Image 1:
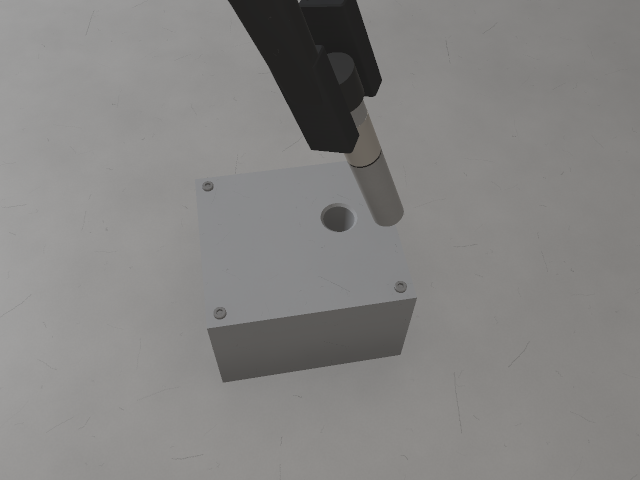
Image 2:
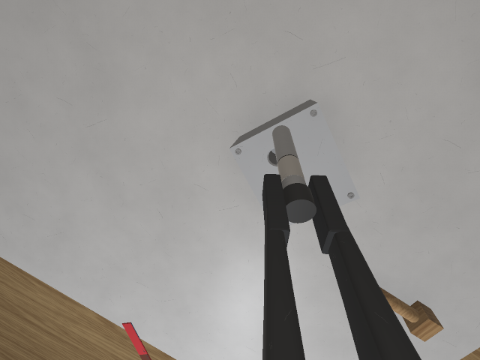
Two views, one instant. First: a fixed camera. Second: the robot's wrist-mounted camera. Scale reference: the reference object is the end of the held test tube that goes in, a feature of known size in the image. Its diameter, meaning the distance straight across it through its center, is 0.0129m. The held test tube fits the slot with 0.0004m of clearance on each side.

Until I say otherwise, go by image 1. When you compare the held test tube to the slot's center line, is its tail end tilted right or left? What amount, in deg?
Left, 19°

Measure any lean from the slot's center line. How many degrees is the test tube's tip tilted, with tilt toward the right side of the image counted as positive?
19°

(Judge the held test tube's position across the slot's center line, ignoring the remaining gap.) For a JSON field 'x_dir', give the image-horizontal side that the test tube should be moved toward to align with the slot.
left

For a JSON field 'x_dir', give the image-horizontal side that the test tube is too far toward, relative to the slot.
right

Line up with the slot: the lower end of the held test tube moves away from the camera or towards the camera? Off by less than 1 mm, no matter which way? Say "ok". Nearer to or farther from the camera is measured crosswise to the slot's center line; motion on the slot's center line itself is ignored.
Away

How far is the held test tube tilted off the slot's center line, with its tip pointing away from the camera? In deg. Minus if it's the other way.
4
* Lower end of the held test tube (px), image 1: (388, 214)
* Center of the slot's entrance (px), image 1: (338, 217)
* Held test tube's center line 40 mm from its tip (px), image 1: (363, 152)
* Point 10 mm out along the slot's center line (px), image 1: (339, 203)
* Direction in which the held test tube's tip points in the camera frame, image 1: [0.31, 0.52, 0.80]
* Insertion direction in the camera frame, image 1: [-0.02, 0.57, 0.82]
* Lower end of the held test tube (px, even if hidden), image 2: (281, 133)
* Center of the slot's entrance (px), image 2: (277, 156)
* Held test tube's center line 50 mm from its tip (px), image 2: (290, 174)
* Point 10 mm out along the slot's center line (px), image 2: (276, 160)
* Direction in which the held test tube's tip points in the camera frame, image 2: [0.02, -0.61, 0.80]
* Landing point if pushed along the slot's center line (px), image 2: (281, 129)
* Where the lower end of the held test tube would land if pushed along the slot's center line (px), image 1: (385, 234)

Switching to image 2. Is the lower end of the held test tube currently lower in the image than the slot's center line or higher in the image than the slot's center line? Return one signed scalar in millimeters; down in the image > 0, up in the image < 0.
-21

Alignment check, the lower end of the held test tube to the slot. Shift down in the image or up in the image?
Down

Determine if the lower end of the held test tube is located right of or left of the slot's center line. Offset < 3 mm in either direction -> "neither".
neither

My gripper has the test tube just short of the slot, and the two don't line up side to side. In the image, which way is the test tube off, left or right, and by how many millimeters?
Right, 2 mm
